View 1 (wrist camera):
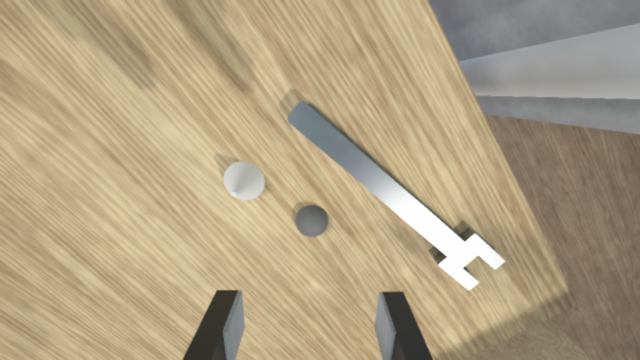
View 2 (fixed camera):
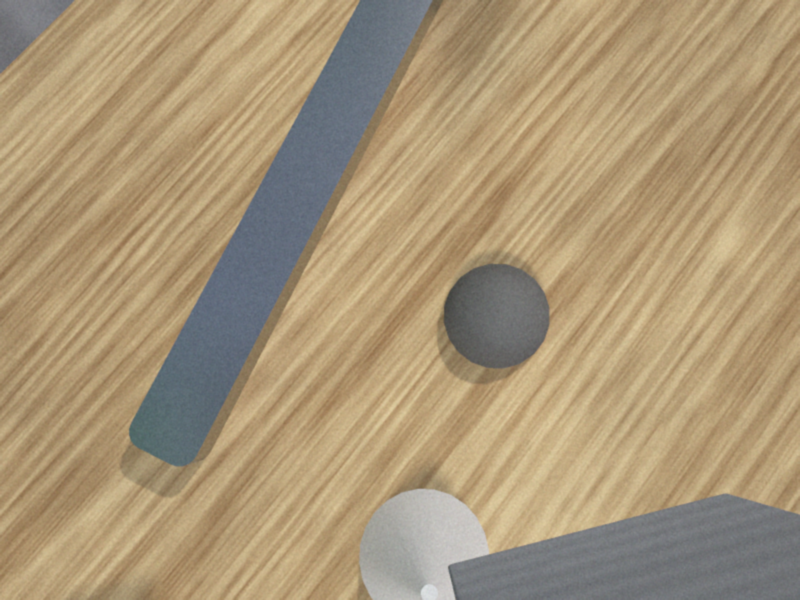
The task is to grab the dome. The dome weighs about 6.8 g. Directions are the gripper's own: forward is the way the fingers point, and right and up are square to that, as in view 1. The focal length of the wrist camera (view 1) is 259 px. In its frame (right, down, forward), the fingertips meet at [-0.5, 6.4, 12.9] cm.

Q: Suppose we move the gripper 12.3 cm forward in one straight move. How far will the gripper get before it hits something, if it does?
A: All the way

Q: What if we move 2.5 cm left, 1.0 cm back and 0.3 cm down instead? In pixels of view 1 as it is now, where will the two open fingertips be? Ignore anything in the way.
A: [182, 331] and [326, 332]

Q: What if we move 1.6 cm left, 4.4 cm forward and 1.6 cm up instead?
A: [235, 233] and [339, 235]

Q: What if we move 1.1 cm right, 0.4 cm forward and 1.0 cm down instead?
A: [268, 317] and [394, 318]

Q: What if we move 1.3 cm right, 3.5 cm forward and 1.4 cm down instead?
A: [280, 282] and [383, 283]
